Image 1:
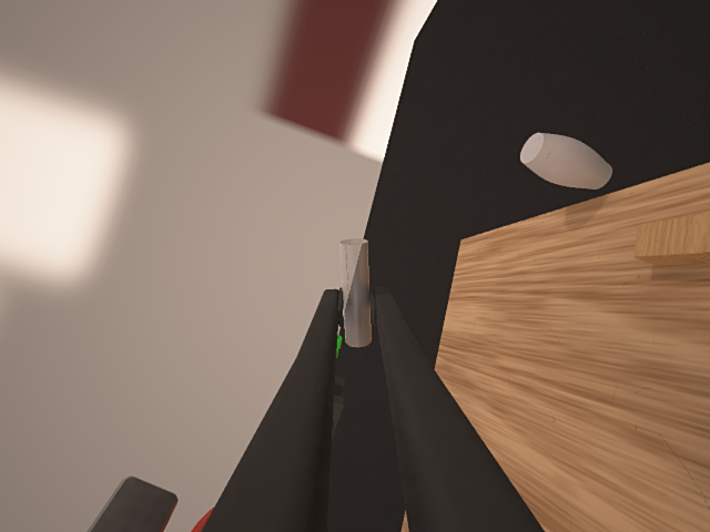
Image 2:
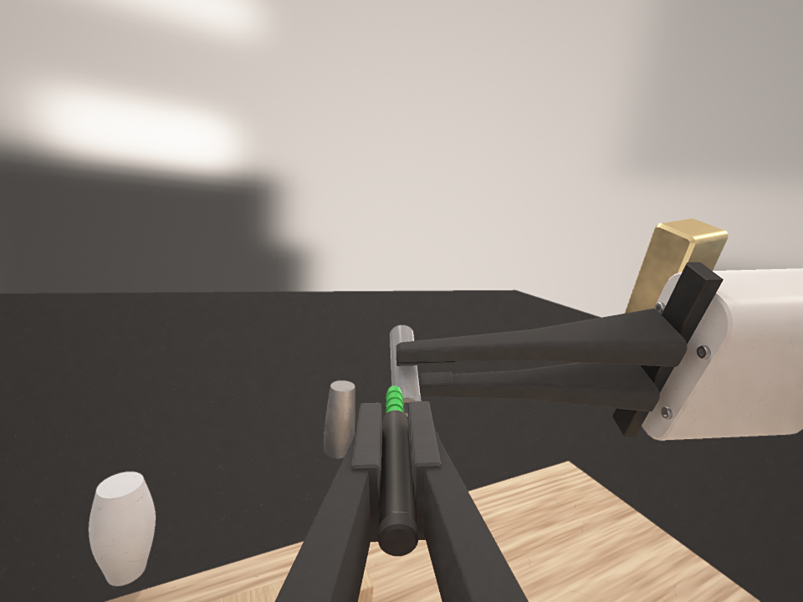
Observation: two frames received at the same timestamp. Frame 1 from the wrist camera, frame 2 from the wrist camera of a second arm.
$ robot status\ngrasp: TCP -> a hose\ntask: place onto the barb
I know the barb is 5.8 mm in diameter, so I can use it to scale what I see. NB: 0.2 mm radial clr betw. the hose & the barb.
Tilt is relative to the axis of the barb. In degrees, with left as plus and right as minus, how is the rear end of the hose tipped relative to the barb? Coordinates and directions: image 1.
+20.0°

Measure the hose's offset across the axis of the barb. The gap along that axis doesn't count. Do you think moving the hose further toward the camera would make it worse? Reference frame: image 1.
Yes

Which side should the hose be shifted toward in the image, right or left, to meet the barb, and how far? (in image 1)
Left, 9.0 mm

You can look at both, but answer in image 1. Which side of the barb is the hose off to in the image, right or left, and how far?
Right, 9.0 mm
